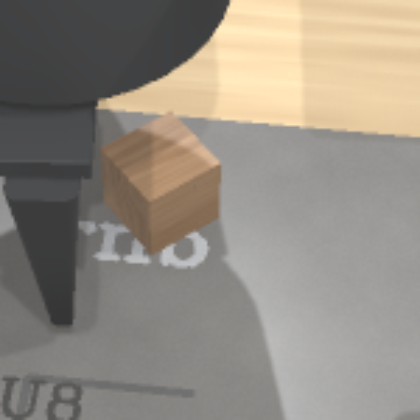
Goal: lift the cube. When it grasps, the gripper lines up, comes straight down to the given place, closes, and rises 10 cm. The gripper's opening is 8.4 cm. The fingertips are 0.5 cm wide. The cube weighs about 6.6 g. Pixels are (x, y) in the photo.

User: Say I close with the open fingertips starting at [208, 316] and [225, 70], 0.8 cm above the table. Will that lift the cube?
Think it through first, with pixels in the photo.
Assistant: Way in: clear.
The fingers overlap it by 1.4 cm from their tips.
They meet a corner or a slope.
That's too steep for friction to hold.
Answer: No
